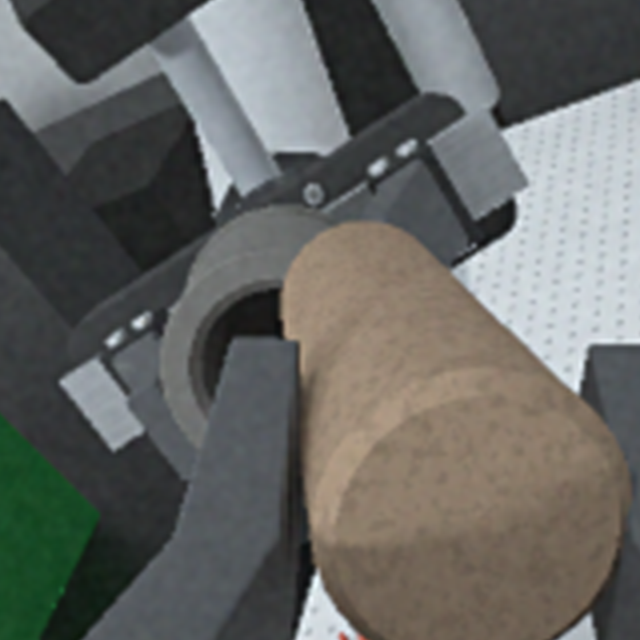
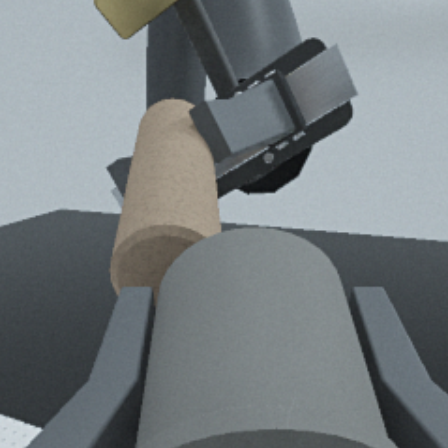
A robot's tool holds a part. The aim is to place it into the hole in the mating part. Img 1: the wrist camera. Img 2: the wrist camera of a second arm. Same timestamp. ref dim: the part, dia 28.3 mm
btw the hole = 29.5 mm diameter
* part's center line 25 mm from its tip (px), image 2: [170, 228]
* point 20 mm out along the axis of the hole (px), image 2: [246, 259]
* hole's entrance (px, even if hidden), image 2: [249, 307]
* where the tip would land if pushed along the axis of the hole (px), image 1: [361, 295]
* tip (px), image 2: [168, 280]
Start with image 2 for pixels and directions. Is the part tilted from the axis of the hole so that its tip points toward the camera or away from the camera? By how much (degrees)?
2 degrees toward
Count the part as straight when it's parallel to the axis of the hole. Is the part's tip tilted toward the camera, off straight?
Yes.
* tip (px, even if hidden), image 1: [363, 302]
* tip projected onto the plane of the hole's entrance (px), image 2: [166, 295]
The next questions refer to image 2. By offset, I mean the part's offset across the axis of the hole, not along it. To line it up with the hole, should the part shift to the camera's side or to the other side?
the other side
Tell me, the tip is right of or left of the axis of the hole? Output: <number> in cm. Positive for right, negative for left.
-2.0
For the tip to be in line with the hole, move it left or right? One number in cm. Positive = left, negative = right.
-2.0
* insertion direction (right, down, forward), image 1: [-0.08, -0.33, 0.94]
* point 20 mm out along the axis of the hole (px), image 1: [277, 403]
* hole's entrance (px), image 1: [281, 370]
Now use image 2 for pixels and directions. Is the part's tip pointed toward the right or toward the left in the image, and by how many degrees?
Toward the right, 3°
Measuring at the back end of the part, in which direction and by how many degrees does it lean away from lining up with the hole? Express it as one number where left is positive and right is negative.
+3°
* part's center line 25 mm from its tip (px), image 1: [380, 336]
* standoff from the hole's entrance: 0.6 cm
